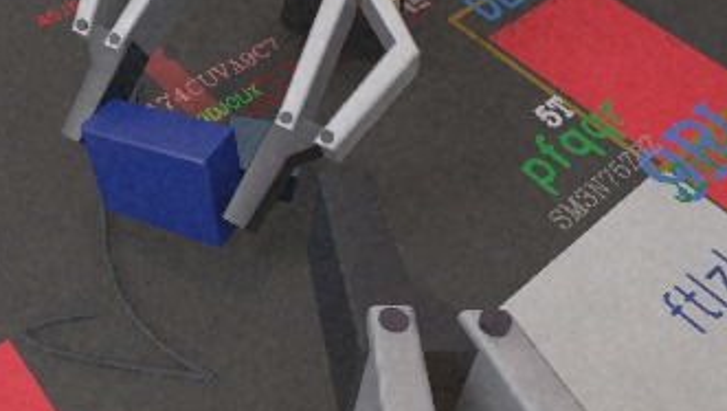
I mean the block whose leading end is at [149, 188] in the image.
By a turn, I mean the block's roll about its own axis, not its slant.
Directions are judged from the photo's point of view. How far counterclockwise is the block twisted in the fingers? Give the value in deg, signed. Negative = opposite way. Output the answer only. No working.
15
